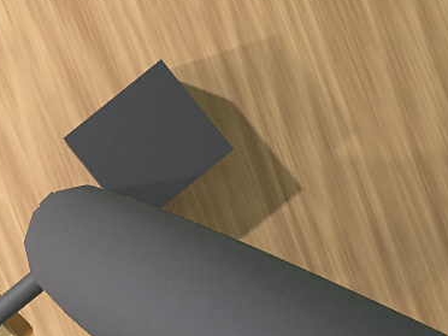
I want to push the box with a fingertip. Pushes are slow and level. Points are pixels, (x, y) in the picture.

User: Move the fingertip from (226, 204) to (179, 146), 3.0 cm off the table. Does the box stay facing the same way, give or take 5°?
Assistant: No.

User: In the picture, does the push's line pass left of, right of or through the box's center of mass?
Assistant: Right of it

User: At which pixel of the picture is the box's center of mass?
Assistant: (147, 147)

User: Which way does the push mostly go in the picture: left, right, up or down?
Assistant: up
